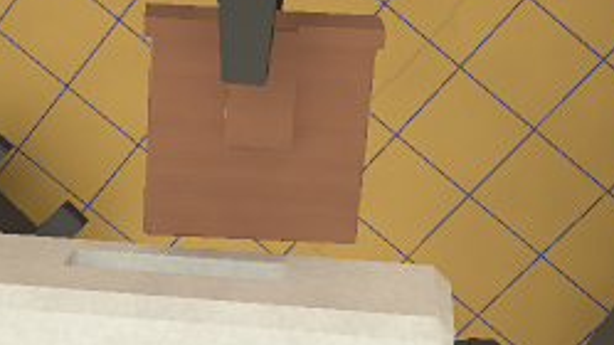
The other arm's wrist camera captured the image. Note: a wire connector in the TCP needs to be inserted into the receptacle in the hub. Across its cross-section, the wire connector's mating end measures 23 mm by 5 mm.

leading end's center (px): x=249, y=230
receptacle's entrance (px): x=176, y=264
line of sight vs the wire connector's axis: 66°
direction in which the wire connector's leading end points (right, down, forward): [-0.07, 0.93, 0.36]
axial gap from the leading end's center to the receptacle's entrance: 2.7 mm
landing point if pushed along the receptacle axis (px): x=248, y=254

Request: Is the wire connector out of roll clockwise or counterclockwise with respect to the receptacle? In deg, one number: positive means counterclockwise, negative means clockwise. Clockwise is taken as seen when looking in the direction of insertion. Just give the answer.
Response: +8

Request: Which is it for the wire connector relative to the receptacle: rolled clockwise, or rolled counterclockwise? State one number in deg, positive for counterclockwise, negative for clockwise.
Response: +8

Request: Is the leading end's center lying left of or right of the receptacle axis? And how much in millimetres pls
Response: right, 7.7 mm

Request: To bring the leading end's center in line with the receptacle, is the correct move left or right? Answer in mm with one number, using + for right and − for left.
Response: -7.7

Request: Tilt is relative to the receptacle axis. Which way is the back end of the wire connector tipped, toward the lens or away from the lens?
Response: Toward the lens

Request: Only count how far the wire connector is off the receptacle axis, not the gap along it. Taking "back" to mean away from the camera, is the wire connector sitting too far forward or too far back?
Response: too far back
